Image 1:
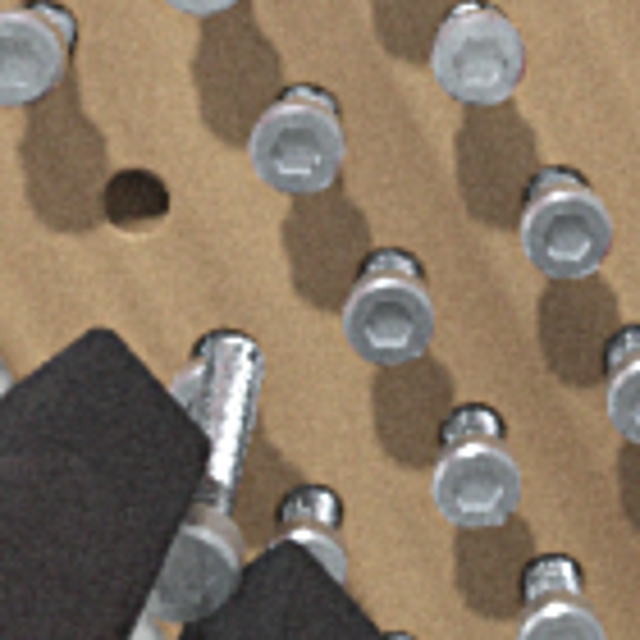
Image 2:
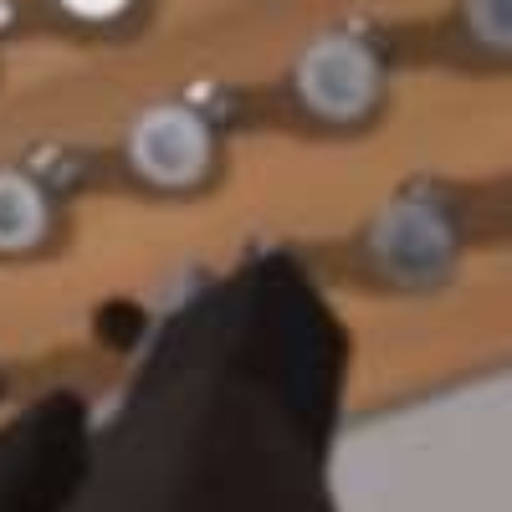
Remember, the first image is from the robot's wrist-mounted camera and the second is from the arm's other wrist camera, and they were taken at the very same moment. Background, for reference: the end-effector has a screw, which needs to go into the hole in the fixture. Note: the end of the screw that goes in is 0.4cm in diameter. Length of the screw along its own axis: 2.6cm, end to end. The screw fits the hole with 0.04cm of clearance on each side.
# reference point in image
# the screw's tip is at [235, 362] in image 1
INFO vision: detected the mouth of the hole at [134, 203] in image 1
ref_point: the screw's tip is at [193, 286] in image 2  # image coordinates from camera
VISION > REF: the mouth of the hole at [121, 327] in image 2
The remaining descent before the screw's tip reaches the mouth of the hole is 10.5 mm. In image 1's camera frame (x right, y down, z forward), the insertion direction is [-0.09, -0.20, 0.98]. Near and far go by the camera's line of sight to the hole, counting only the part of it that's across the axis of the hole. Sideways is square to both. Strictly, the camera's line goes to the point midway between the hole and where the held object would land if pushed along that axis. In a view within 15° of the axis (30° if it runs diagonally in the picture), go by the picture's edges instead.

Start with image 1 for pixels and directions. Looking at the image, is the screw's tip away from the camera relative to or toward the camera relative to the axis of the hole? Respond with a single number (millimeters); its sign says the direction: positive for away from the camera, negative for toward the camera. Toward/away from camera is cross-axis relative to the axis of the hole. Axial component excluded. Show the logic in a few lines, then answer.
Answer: Image 1: tip at [235, 362], hole at [134, 203]
Image 2: tip at [193, 286], hole at [121, 327]
Let g be the gap along the axis, d the offset away from image 1's camera, and s the offset to the right in image 1
s ≈ 10.4 mm
In image 1 it looks 6.0 mm out along the axis: 0.29 g + 0.95 d - 0.13 s = 6.0
In image 2 it looks -5.3 mm out along the axis: 0.44 g - 0.2 d - 0.88 s = -5.3
Solving: g = 10.8 mm, d = 4.4 mm
Answer: +4.4
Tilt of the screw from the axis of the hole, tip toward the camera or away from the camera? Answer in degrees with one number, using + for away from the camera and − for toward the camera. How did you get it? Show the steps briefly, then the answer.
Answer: If it were straight, the screw would be seen about 20° from end-on
It's seen about 27° from end-on
Its tail end leans 27 - 20 = 7° away from the camera, so its tip points toward the camera
Answer: -7
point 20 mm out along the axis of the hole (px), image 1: [86, 288]
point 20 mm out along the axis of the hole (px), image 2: [37, 432]
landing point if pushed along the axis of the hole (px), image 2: [226, 241]
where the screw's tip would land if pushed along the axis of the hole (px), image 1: [249, 313]
